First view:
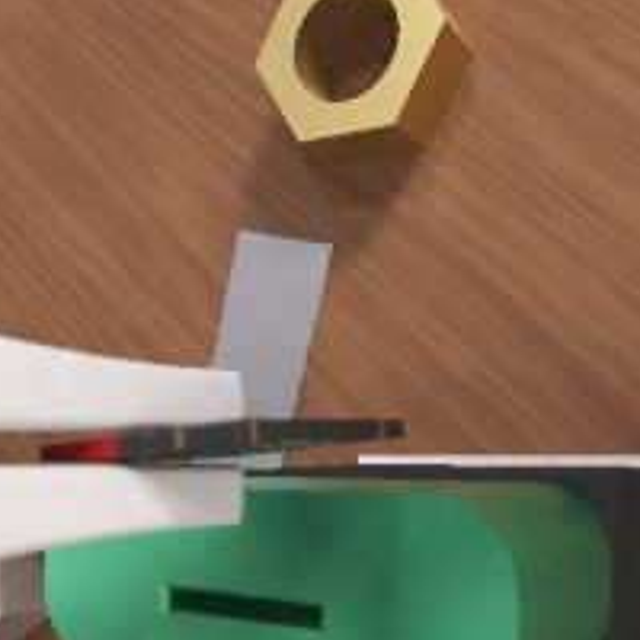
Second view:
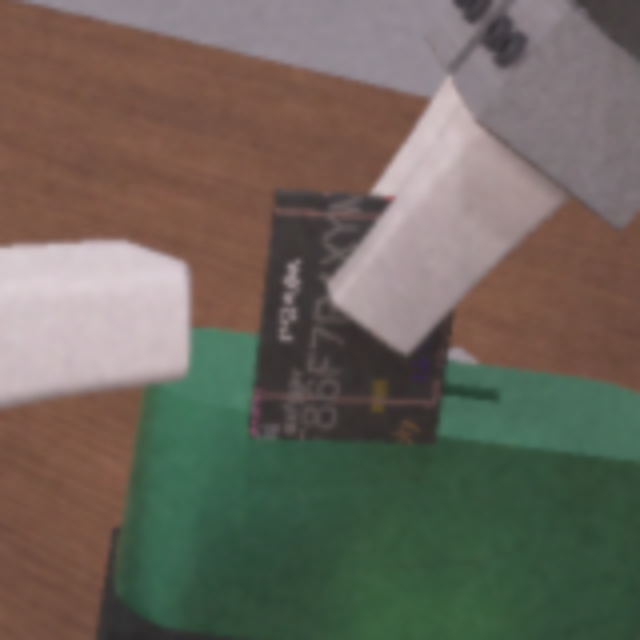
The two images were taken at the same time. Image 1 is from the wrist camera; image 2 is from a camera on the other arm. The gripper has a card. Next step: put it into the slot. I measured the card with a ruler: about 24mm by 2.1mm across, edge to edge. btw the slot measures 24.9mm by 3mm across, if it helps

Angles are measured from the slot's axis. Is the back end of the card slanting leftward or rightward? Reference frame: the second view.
It slants leftward.
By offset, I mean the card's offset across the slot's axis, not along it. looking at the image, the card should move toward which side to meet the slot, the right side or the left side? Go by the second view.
the right side
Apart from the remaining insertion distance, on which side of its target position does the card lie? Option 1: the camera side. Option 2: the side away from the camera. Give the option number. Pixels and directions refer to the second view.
1
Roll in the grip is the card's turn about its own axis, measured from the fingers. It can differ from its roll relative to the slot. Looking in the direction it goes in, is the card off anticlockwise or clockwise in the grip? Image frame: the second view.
anticlockwise
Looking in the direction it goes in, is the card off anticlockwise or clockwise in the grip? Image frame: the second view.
anticlockwise
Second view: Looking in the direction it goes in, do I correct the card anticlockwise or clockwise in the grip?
clockwise
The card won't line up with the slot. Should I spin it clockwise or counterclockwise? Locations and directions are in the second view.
Spin it 5° clockwise.
